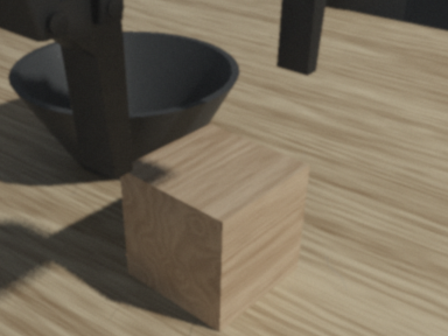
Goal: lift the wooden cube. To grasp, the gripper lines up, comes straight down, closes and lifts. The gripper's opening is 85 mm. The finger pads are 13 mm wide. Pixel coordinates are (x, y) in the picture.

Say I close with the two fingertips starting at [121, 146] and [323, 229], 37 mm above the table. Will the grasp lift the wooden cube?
Yes
